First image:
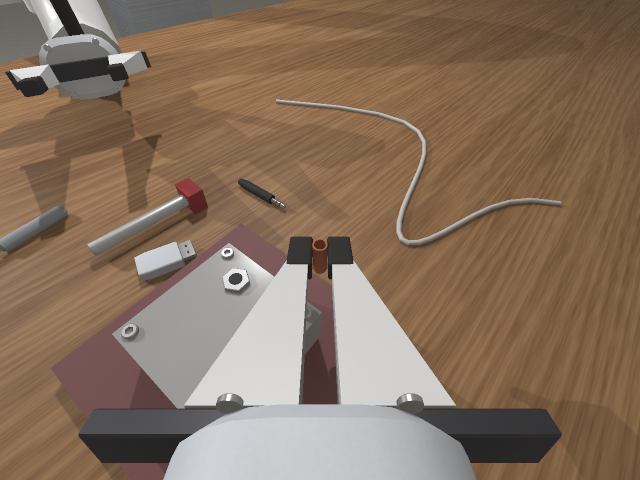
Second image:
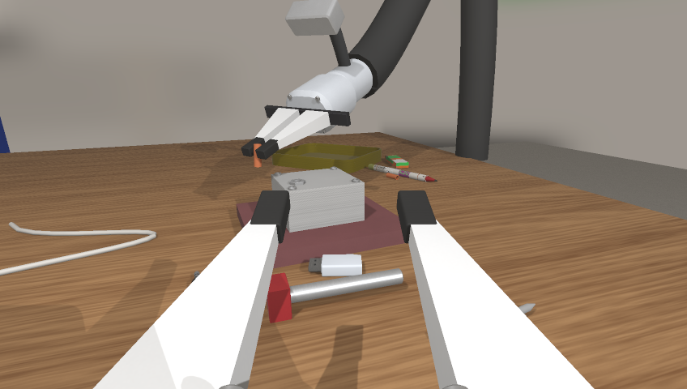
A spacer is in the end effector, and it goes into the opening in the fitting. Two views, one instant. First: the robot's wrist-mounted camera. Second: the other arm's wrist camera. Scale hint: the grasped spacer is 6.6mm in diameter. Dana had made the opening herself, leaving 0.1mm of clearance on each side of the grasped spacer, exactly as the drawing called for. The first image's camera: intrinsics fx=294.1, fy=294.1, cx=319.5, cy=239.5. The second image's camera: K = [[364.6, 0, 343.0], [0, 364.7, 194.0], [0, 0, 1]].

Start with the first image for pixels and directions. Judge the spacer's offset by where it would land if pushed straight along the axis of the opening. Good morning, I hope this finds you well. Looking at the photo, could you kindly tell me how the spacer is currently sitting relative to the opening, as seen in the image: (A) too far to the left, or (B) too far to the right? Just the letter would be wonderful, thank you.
B

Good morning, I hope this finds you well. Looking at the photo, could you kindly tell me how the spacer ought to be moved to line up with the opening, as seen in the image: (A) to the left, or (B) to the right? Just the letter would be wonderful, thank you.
A

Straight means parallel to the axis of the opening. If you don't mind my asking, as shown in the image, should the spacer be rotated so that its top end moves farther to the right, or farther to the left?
Its top end should move 4° farther to the right.
